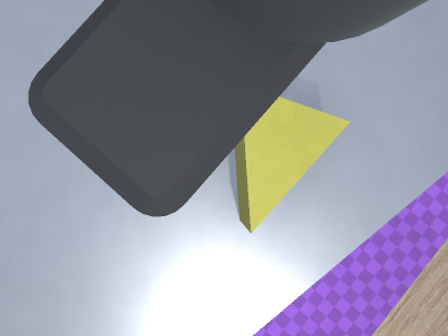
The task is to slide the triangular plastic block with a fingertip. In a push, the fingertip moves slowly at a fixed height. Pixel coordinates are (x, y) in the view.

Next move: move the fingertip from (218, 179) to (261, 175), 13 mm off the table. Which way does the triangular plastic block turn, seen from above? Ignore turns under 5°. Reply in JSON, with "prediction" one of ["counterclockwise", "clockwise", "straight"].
{"prediction": "counterclockwise"}
